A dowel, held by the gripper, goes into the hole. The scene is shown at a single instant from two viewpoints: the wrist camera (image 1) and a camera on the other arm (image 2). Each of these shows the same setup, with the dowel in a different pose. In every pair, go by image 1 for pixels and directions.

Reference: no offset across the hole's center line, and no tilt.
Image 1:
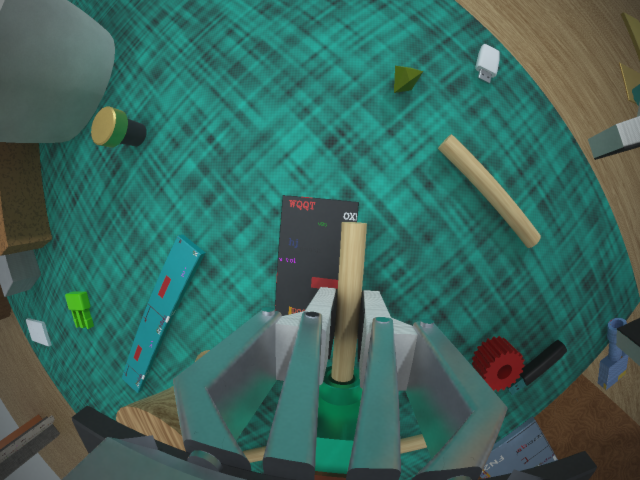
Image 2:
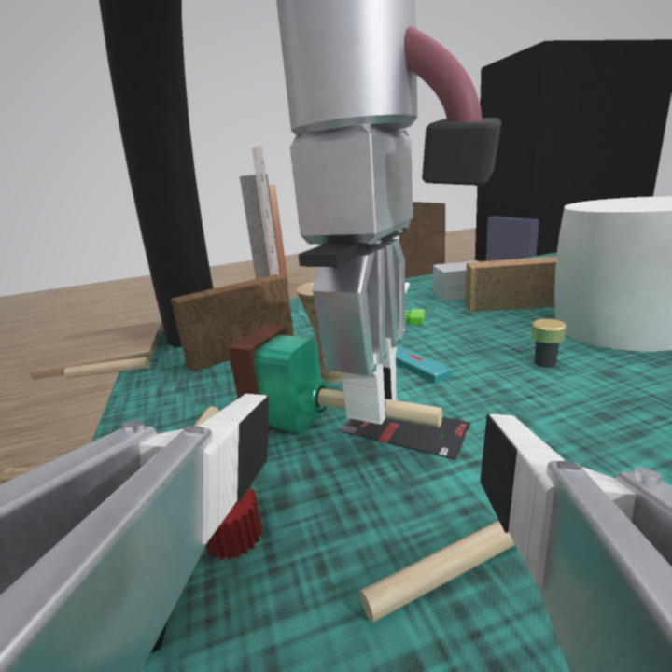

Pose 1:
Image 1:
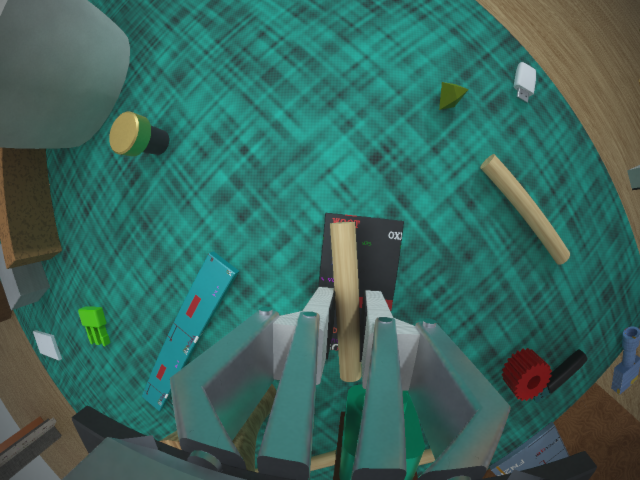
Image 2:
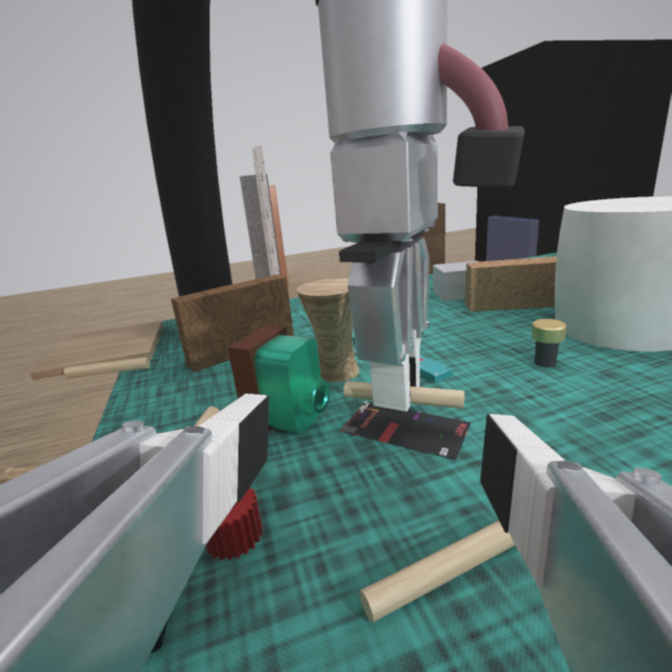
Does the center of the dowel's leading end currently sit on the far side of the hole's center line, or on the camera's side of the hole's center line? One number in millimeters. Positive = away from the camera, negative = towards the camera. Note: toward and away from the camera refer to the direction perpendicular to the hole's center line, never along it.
1.0

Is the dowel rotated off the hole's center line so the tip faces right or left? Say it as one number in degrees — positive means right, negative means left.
7

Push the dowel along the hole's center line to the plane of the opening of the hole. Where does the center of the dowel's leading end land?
[349, 389]

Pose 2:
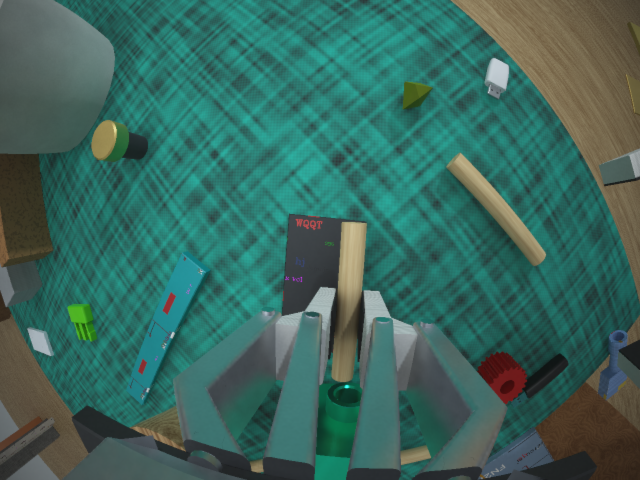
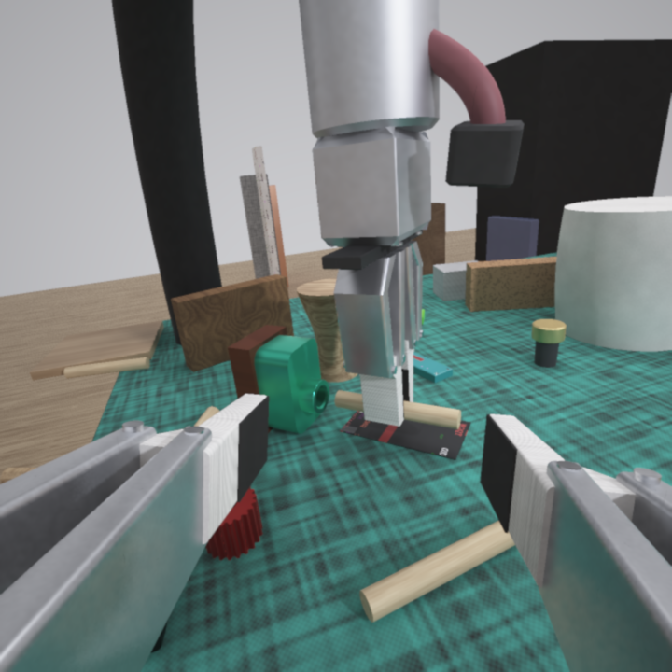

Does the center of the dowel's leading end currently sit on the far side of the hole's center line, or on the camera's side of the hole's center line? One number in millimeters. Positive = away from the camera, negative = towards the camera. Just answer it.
2.0

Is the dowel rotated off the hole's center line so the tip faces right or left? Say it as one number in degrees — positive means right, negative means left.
0

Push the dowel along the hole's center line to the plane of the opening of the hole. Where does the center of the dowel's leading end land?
[340, 390]
